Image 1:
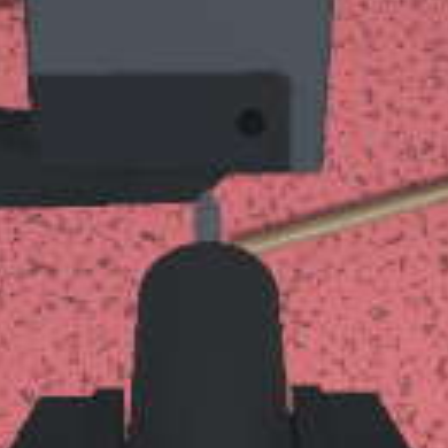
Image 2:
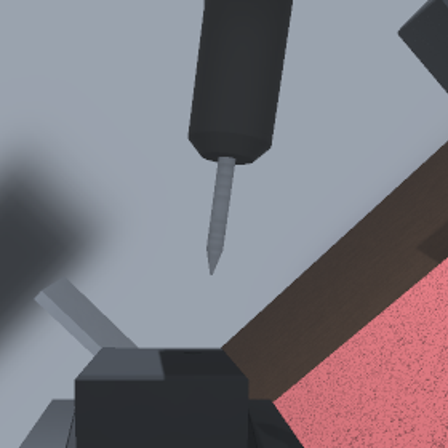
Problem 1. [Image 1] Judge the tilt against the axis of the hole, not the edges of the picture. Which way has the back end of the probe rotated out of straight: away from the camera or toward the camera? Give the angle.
Away from the camera, 7°

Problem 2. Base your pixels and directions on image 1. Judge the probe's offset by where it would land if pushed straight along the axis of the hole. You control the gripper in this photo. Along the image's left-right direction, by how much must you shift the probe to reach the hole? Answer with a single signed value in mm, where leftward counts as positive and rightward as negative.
-4.3 mm

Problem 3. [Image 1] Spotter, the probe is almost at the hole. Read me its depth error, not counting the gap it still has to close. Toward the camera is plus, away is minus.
-1.9 mm

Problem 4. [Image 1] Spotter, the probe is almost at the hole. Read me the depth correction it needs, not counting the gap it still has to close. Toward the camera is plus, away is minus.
+1.9 mm
